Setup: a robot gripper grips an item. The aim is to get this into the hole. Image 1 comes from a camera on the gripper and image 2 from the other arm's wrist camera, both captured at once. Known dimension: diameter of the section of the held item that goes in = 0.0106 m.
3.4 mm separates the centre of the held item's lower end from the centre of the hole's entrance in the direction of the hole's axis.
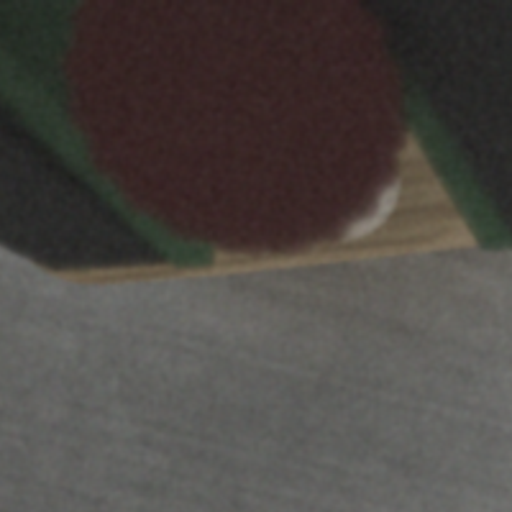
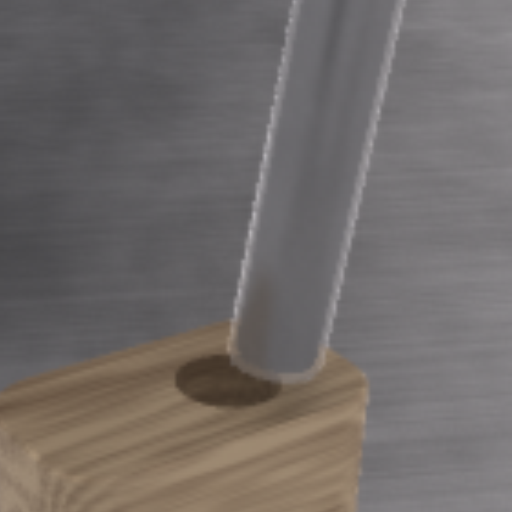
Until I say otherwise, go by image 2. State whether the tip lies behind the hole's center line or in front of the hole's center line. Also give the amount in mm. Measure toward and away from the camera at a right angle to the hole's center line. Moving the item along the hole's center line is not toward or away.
2.1 mm in front
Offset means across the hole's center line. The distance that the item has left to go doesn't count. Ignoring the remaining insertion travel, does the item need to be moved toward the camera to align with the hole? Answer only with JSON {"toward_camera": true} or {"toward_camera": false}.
{"toward_camera": false}
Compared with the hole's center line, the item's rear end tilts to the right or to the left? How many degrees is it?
8° right
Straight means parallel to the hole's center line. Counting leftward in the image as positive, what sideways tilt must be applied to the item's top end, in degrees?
8°
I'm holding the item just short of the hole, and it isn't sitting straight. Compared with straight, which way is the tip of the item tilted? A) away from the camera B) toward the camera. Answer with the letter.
B
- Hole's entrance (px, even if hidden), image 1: (299,126)
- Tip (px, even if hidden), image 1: (333,176)
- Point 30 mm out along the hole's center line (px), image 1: (195,102)
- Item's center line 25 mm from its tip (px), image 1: (316,162)
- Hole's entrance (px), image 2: (228,380)
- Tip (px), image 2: (273,364)
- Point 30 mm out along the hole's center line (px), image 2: (239,119)
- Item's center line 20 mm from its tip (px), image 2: (309,187)
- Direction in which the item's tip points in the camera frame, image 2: [-0.16, 0.86, 0.48]
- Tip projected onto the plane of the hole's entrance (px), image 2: (271,391)
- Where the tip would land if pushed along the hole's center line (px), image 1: (342,177)
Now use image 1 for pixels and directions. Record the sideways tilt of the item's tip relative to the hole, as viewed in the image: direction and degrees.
Left, 9°
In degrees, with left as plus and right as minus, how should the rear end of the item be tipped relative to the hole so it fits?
+9°
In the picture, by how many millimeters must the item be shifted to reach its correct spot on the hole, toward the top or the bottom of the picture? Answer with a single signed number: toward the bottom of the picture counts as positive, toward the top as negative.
-4.2 mm
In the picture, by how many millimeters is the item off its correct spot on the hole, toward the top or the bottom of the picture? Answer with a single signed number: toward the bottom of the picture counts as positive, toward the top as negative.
+4.2 mm
